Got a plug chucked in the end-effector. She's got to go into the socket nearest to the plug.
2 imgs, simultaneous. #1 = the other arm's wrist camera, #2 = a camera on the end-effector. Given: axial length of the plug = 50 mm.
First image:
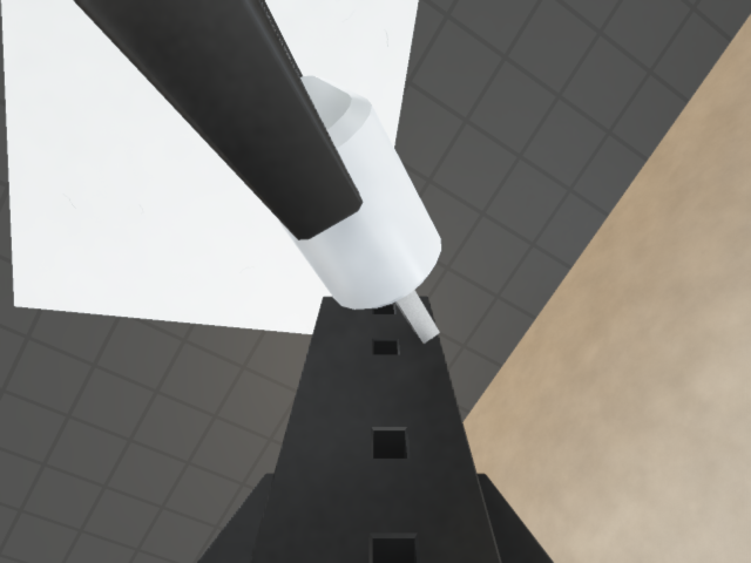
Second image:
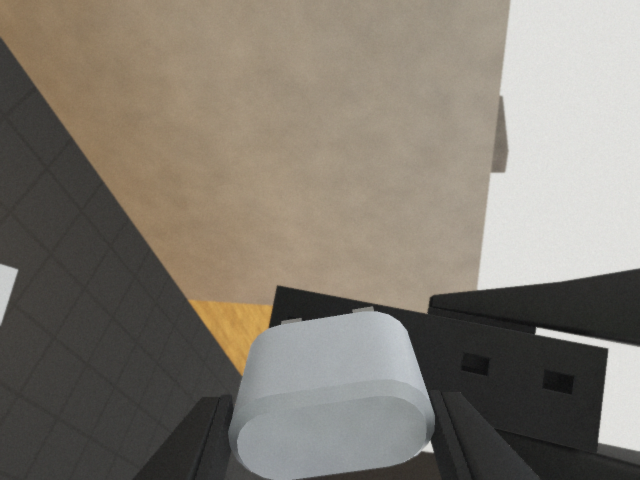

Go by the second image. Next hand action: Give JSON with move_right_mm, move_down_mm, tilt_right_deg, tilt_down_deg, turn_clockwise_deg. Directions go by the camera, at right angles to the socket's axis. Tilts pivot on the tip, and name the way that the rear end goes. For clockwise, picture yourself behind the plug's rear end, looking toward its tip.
{"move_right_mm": -1.1, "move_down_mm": 4.5, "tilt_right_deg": -13, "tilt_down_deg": -30, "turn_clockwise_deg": 18}
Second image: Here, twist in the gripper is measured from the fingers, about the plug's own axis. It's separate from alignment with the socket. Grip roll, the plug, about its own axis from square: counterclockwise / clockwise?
counterclockwise
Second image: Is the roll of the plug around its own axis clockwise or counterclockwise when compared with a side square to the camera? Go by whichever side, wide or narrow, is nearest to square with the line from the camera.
counterclockwise
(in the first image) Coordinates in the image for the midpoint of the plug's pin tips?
(405, 305)
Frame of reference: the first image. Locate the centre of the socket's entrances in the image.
(384, 325)
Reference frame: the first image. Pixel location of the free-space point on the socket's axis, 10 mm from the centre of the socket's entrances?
(385, 283)
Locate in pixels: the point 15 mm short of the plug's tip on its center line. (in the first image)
(375, 257)
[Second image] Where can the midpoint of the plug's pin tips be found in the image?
(328, 318)
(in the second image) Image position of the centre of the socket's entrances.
(328, 333)
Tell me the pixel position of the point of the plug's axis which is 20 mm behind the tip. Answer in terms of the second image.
(329, 356)
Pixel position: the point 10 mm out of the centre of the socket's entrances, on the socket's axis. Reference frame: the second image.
(320, 333)
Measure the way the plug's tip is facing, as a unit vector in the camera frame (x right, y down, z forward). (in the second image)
[0.00, -0.34, 0.94]
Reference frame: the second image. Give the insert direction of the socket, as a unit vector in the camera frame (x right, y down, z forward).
[0.26, 0.17, 0.95]
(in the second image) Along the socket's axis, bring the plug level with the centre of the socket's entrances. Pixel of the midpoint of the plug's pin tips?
(331, 318)
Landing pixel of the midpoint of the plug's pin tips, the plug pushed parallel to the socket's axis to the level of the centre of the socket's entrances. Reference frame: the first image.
(405, 326)
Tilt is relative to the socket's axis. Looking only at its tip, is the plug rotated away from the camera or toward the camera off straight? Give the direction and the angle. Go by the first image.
Away from the camera, 22°
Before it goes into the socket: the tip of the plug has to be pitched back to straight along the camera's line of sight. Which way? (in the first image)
Toward the lens
